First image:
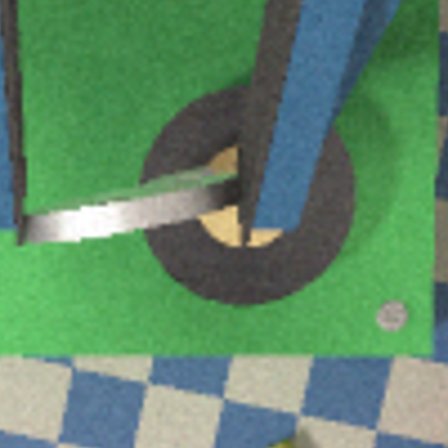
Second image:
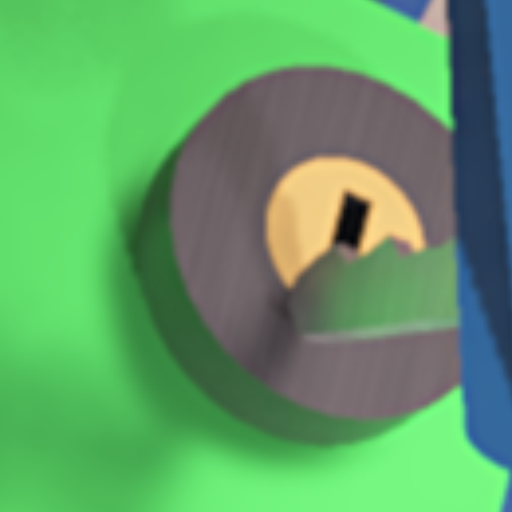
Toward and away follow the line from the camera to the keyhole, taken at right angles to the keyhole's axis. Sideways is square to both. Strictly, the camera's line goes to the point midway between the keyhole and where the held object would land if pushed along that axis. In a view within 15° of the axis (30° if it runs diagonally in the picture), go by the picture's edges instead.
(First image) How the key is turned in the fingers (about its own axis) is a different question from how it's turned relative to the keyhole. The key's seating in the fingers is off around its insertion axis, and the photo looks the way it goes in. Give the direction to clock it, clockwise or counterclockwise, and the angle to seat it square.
clockwise, 11.0°
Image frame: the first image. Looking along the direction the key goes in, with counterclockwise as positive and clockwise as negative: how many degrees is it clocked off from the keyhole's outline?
8.7°
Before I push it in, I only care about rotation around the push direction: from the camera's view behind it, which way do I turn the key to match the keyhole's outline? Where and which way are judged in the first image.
Clockwise
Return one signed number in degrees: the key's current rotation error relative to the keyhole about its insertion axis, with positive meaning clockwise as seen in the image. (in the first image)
-8.7
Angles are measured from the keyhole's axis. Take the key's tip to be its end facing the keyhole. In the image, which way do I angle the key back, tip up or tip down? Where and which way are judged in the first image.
Tip down
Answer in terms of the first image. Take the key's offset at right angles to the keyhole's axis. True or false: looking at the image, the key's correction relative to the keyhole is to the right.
True
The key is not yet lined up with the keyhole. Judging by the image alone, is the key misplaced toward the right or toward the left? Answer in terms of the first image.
Toward the left
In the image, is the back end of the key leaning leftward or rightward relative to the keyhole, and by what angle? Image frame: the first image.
Leftward, 10.3°
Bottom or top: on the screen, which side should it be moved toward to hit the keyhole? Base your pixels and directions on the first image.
bottom
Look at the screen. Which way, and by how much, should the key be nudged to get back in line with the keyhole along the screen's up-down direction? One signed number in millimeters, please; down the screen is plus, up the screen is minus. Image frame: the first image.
+3 mm
